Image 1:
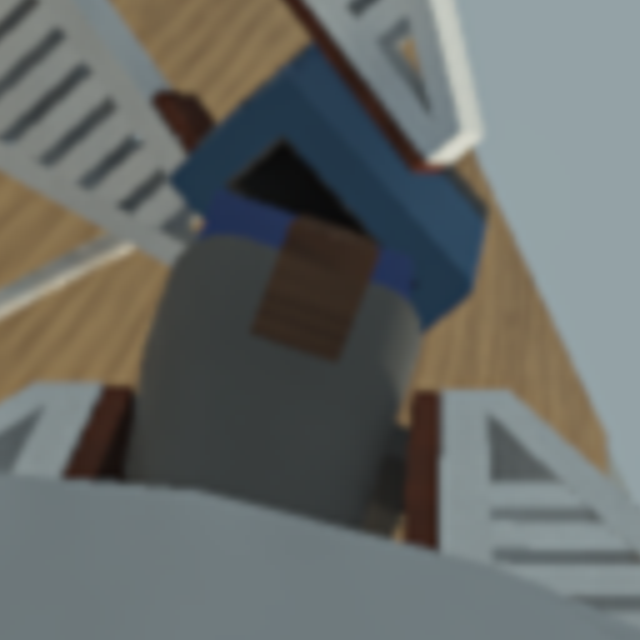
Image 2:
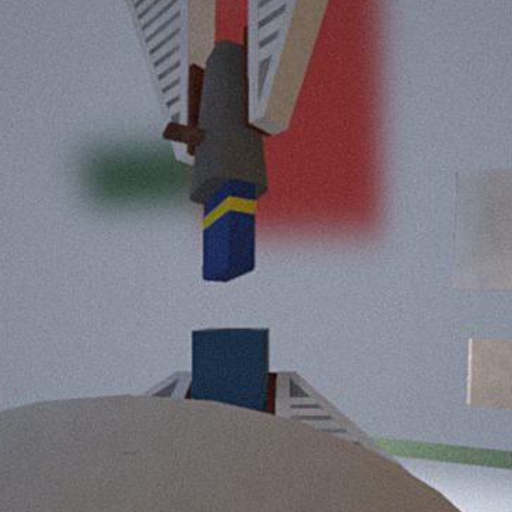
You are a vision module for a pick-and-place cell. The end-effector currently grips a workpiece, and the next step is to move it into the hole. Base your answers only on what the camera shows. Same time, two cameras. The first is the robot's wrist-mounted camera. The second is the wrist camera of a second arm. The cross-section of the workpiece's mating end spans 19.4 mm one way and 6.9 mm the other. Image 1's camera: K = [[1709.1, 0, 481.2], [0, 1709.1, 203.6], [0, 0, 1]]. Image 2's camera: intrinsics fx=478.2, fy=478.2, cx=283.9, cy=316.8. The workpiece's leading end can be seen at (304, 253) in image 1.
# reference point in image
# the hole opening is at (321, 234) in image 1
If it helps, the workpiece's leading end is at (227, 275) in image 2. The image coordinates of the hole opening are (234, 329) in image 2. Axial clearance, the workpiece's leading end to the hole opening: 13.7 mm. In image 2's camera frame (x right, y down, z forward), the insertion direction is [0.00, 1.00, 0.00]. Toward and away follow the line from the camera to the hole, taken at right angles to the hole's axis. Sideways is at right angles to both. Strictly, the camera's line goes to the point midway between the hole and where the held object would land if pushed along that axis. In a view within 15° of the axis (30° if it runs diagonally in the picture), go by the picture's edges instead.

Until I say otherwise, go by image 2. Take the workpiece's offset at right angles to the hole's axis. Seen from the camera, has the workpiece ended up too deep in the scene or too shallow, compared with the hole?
Too shallow
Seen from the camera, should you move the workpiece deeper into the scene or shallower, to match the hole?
Deeper
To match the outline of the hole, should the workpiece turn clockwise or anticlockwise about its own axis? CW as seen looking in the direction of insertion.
clockwise
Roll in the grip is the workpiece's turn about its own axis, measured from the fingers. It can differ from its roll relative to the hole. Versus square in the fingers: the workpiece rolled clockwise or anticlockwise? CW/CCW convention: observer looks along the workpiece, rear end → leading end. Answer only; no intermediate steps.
clockwise
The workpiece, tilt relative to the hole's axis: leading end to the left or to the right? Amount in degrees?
0°
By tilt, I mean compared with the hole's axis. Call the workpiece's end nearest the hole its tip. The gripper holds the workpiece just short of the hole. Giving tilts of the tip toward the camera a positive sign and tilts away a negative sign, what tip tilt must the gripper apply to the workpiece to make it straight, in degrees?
-6°
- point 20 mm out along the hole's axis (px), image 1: (288, 297)
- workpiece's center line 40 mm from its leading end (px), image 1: (256, 457)
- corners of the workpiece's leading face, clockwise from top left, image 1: (221, 190), (408, 255), (384, 315), (200, 251)
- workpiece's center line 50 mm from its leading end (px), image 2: (228, 91)
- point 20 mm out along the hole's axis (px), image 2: (234, 252)
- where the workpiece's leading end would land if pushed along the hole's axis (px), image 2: (227, 329)
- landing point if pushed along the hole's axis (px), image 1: (326, 214)
